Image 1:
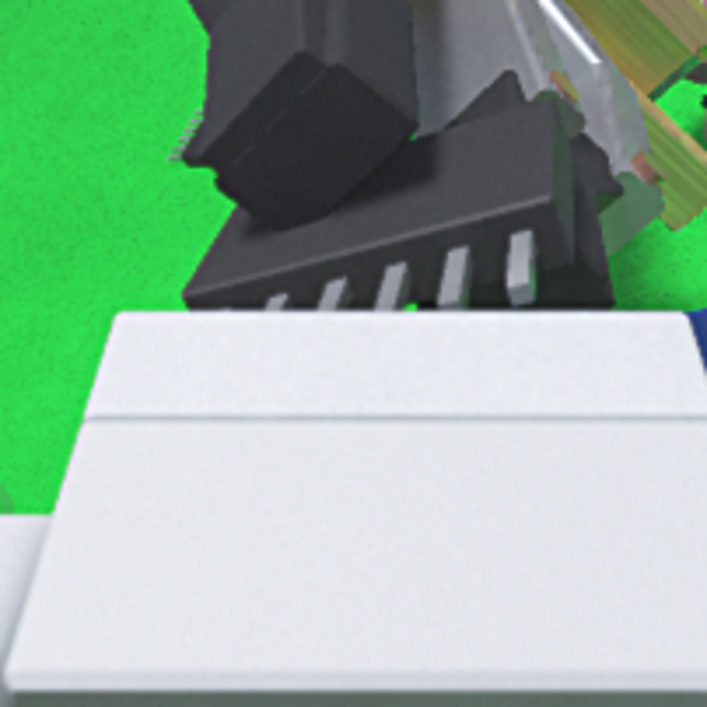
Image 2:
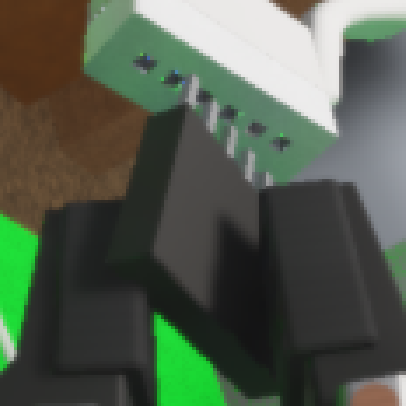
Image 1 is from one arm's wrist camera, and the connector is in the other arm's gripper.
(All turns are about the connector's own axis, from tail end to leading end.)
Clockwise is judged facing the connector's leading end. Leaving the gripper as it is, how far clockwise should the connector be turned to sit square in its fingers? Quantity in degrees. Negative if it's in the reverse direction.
-28
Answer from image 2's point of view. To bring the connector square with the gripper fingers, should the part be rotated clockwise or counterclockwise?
Clockwise
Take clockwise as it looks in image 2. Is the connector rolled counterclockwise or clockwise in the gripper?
Counterclockwise
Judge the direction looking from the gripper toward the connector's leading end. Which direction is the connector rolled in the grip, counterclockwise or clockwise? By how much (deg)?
28 degrees counterclockwise
